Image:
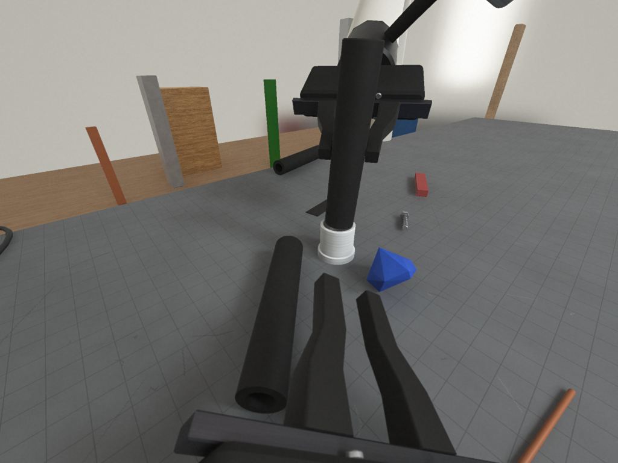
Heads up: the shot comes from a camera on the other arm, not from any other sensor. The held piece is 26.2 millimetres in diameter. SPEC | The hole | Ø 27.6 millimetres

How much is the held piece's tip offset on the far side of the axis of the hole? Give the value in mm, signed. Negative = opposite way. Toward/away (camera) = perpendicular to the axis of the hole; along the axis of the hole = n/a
0.0
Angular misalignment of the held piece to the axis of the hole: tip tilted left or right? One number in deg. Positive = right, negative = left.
-3.0
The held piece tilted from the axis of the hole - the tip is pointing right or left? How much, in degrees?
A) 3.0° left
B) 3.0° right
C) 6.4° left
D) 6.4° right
A
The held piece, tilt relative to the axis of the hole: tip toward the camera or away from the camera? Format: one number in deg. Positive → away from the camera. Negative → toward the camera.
3.8
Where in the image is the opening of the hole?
[337, 223]
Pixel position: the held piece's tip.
[339, 221]
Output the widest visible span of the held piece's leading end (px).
28 px
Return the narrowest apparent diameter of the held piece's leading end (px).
15 px
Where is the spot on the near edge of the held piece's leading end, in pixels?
[338, 229]
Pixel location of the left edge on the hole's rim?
[323, 222]
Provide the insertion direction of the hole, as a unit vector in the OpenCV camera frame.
[0.00, 0.85, 0.52]
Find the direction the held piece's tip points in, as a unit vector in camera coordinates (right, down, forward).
[-0.04, 0.81, 0.58]
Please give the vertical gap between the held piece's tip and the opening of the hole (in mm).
2.7 mm
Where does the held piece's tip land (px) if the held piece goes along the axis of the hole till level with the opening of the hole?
[338, 223]
